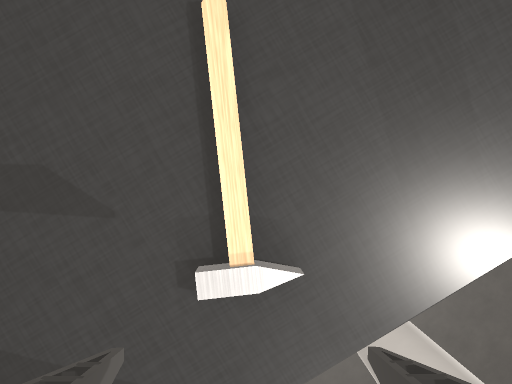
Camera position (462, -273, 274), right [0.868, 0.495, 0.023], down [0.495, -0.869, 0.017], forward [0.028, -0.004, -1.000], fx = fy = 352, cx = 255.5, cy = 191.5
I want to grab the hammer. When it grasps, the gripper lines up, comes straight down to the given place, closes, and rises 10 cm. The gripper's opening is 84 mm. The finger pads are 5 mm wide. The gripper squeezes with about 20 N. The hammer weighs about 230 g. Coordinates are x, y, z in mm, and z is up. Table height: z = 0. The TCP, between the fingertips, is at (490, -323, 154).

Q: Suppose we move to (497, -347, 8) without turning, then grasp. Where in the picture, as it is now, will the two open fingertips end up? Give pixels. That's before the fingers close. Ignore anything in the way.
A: (184, 293) and (295, 293)

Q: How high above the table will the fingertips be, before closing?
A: 8 mm

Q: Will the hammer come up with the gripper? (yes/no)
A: no

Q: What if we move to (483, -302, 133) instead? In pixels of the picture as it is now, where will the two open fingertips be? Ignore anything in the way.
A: (152, 274) and (361, 274)

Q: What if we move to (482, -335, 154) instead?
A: (85, 371) and (330, 370)

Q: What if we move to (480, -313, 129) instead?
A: (136, 290) and (339, 290)

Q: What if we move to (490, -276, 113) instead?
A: (206, 222) and (388, 223)

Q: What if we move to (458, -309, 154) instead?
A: (62, 270) and (308, 270)

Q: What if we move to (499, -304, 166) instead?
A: (167, 333) and (436, 332)

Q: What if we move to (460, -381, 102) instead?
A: (49, 375) and (222, 374)
